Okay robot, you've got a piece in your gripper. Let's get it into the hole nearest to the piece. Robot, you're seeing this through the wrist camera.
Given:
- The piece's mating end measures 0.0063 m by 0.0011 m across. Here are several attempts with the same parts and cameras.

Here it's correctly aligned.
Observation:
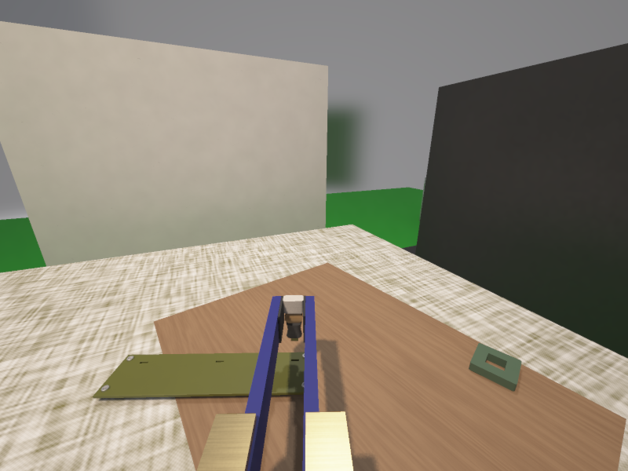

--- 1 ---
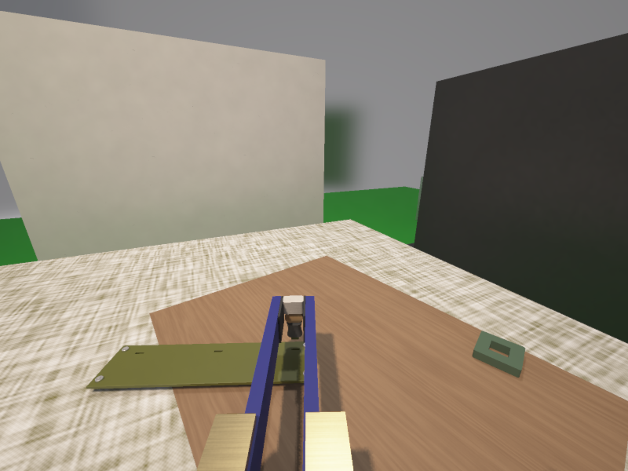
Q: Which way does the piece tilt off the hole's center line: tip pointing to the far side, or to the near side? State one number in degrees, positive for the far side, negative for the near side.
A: 4
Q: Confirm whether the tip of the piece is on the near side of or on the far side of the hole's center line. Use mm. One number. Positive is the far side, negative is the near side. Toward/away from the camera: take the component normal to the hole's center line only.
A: 3.2
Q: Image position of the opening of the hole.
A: (295, 349)
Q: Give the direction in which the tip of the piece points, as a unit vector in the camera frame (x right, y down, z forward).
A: [0.01, 0.92, 0.39]

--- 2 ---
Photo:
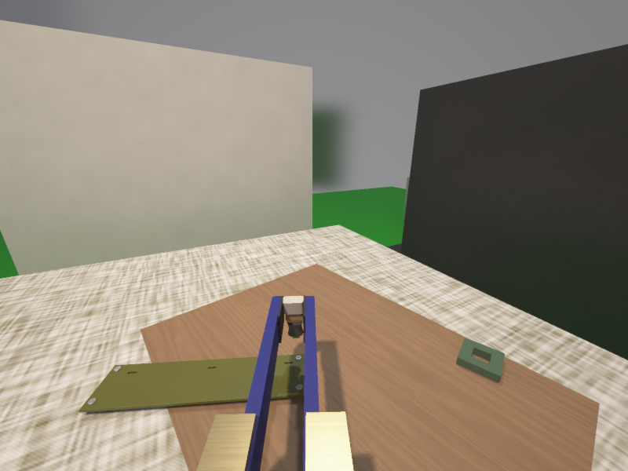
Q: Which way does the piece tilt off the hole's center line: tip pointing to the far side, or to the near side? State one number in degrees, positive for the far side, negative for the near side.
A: 7
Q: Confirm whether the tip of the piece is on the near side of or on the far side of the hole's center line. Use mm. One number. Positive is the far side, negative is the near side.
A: 3.0
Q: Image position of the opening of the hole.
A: (288, 362)
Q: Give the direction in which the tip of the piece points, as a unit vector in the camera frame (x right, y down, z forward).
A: [0.03, 0.90, 0.44]

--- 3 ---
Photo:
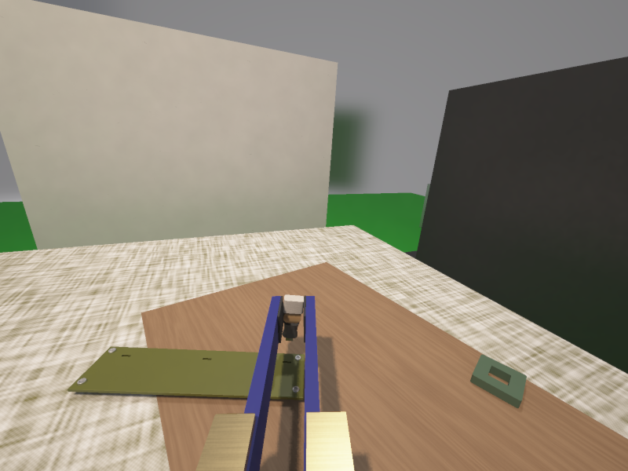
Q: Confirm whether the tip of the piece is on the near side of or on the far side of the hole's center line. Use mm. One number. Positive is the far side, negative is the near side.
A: 10.4
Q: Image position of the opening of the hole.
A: (286, 361)
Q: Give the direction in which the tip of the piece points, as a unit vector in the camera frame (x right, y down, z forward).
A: [-0.13, 0.94, 0.32]
